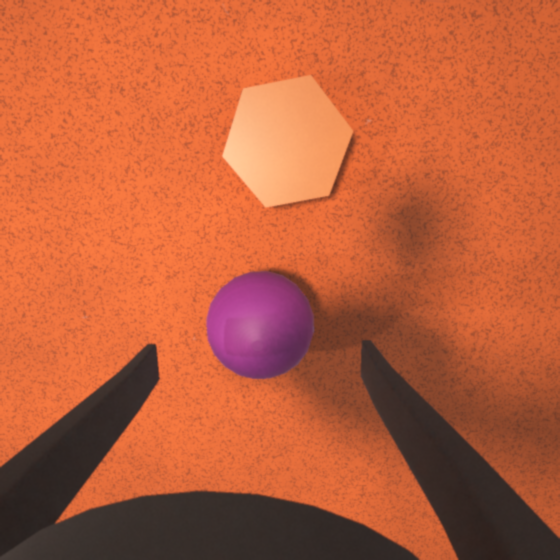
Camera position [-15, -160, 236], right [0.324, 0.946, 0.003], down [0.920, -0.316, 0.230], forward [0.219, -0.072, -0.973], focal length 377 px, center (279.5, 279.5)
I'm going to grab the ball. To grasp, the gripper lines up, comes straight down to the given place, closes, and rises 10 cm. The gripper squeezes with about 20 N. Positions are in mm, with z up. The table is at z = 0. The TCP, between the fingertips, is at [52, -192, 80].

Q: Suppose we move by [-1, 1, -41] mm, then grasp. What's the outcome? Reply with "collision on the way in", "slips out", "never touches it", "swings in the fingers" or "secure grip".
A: secure grip

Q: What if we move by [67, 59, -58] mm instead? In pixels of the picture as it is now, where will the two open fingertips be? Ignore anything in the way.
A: [316, 387] and [462, 384]

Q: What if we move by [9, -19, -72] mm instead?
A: [171, 333] and [312, 331]
